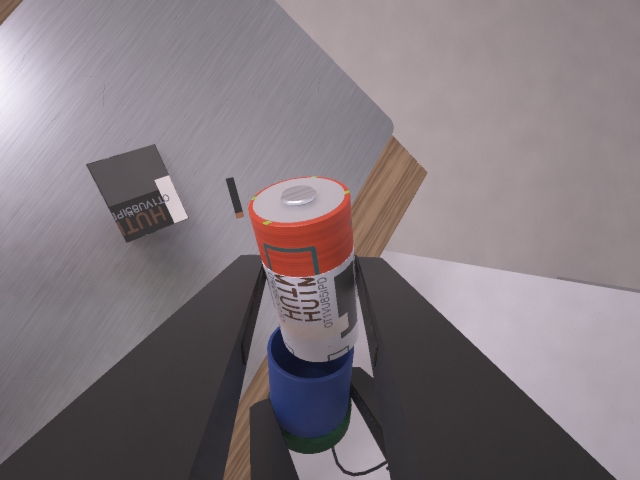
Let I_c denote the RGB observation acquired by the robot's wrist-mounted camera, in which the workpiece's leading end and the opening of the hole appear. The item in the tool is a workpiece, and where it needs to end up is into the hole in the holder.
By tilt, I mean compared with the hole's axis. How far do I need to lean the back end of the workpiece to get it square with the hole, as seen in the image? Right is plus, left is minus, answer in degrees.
8.3°
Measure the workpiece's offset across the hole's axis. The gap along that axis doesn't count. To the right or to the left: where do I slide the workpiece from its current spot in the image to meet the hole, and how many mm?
To the left, 3.4 mm
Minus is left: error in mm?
3.4 mm
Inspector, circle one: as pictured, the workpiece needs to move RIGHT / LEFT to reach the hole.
Left
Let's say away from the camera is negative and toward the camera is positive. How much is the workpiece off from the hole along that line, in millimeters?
+1.4 mm
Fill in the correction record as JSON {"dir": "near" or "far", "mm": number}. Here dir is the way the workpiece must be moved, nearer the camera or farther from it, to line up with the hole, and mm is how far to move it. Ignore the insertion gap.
{"dir": "far", "mm": 1.4}
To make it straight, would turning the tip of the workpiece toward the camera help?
Yes
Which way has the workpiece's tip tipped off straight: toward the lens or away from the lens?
Away from the lens, by 6.0°.
